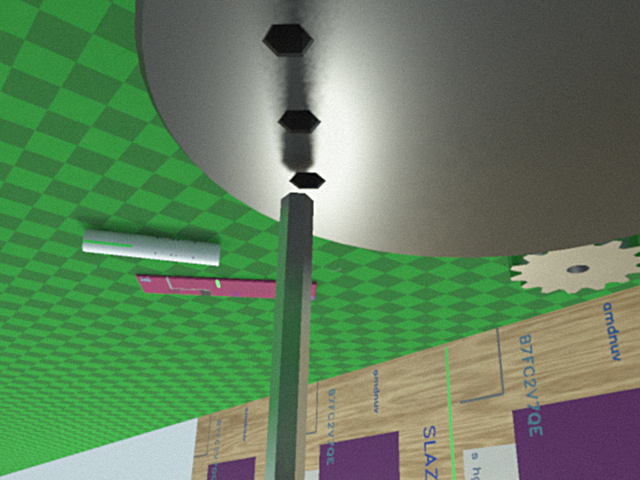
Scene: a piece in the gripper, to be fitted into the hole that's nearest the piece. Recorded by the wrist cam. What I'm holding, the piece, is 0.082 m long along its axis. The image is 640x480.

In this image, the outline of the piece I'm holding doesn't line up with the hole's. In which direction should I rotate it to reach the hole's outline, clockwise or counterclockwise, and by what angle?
Counterclockwise, 6°.
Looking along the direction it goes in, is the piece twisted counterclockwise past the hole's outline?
No.
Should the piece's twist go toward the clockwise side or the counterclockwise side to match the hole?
counterclockwise
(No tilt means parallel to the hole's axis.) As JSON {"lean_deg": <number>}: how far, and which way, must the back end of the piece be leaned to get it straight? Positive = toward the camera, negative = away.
{"lean_deg": 2}
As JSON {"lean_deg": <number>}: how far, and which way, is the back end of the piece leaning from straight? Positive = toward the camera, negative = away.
{"lean_deg": -2}
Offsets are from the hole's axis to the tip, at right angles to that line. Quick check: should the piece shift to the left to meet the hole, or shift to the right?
It should shift to the right.
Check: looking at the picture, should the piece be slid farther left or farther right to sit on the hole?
Farther right
